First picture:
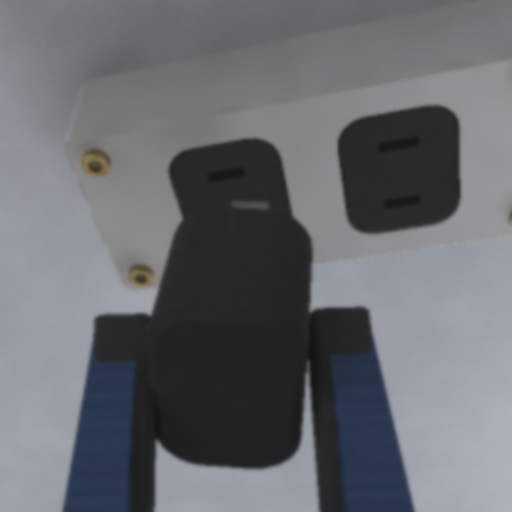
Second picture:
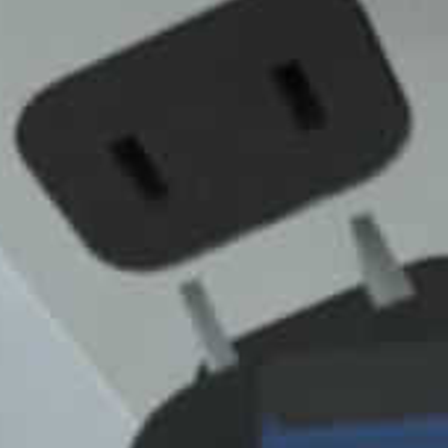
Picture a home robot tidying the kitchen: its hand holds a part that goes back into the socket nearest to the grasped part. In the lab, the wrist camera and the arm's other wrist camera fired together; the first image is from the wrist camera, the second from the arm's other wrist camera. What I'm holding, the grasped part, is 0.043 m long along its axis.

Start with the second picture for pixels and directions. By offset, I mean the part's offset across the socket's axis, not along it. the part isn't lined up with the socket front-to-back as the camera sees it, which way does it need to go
forward, toward the camera

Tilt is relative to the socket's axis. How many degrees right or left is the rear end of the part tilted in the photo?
7° right.

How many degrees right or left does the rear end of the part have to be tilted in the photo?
7° left.

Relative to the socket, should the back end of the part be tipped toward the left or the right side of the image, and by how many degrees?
Toward the left side, 7 degrees

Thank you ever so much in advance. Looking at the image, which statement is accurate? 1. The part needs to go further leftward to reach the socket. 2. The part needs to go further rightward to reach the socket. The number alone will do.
1

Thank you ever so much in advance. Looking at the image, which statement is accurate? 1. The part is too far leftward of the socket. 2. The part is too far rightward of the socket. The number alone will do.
2

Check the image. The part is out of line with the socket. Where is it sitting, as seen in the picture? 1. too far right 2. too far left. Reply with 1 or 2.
1

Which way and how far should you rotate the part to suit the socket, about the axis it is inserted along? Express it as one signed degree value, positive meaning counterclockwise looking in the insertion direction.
+11°

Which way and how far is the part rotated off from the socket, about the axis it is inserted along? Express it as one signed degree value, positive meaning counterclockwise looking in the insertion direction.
-11°

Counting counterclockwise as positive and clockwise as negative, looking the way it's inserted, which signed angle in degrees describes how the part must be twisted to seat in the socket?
11°

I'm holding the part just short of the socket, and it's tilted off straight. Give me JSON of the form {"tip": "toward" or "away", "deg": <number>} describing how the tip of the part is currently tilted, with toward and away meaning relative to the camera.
{"tip": "away", "deg": 4}

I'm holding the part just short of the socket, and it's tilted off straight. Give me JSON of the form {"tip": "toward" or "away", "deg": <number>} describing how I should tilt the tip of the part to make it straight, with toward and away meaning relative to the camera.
{"tip": "toward", "deg": 4}
